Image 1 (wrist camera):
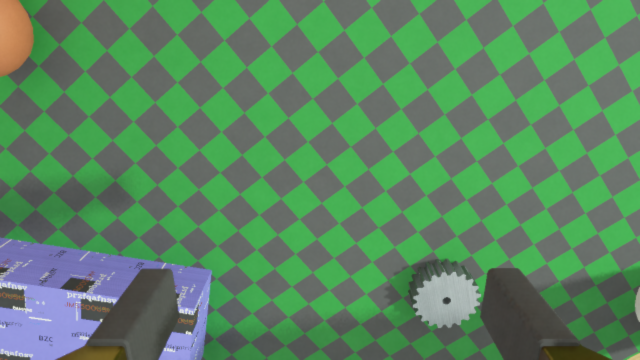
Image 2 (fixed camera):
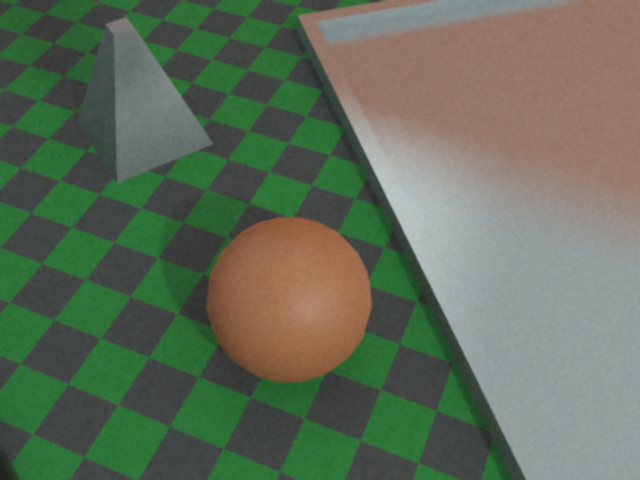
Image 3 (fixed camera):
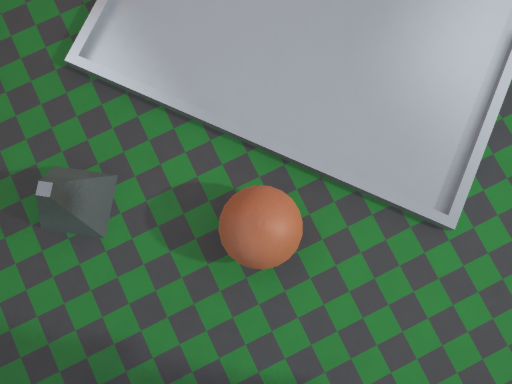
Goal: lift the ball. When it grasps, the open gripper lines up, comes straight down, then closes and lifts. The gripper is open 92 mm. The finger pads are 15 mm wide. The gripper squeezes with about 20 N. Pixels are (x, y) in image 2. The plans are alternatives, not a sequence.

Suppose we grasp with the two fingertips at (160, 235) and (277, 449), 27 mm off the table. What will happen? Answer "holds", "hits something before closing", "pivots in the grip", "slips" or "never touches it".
slips

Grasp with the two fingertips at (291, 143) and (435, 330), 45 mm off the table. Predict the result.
It slips out as the fingers close.

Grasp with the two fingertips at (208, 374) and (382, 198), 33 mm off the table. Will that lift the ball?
Yes

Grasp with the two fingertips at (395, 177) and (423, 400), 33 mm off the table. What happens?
The fingers miss it, and close on air.

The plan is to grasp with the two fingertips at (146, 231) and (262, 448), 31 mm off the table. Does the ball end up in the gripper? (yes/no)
no

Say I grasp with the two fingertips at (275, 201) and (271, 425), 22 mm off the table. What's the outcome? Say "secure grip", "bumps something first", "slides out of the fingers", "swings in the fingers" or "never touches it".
secure grip

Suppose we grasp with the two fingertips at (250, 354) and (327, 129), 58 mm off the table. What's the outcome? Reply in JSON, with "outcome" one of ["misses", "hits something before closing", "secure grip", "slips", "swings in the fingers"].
{"outcome": "misses"}

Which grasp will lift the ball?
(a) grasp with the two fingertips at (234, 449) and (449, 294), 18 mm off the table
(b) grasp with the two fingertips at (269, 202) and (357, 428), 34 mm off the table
(b)
